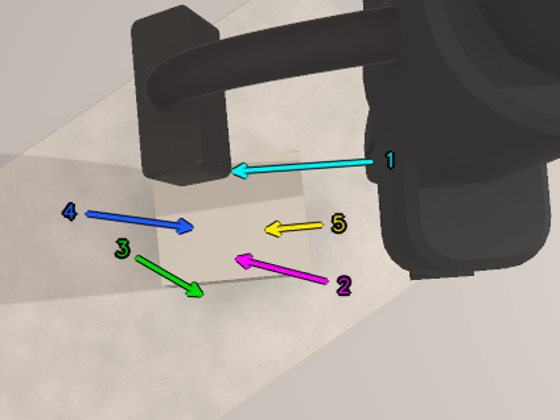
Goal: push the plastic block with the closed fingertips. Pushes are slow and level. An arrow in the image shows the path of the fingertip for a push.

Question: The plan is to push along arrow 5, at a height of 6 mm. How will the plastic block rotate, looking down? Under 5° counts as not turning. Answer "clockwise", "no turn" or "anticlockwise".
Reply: no turn
